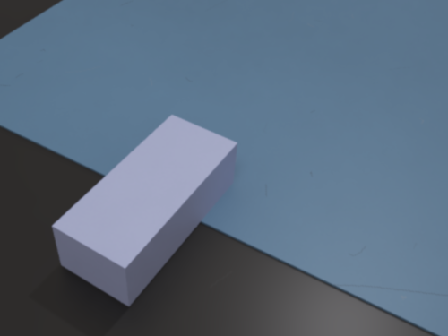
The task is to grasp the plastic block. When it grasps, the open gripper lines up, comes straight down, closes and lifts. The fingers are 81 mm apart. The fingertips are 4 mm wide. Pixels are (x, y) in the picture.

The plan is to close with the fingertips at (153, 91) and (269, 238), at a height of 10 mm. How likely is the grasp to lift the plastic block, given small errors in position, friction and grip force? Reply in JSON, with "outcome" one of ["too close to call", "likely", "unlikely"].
{"outcome": "unlikely"}
